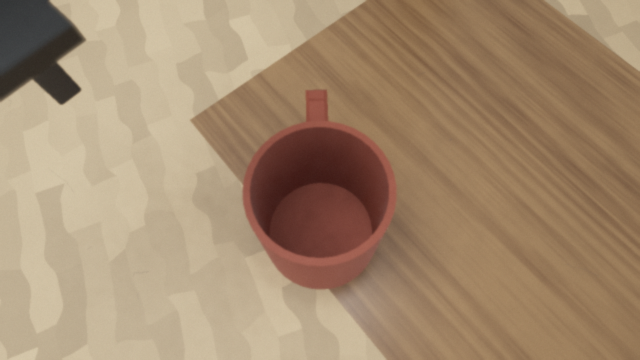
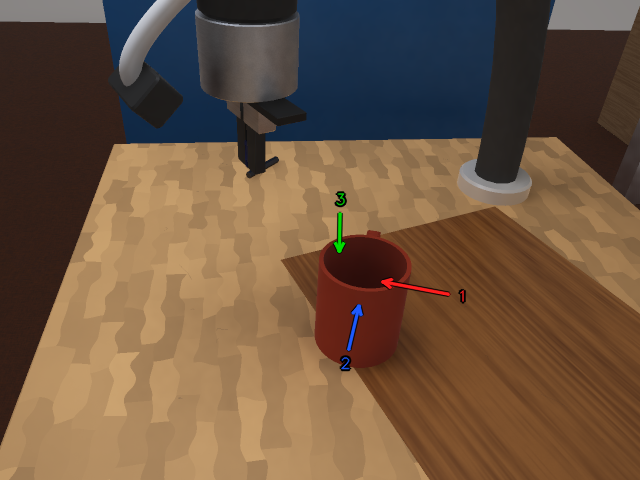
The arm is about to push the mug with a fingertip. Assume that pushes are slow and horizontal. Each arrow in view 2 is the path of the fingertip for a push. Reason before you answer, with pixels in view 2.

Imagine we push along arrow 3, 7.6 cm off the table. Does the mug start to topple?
Center of mass: (360, 300)
Path: (340, 213) to (339, 251)
The push is 7.6 cm up, and the edge of the base is 4.2 cm past the center of mass.
Tipping takes table friction over about 0.6, and most tables have less.
Answer: No.
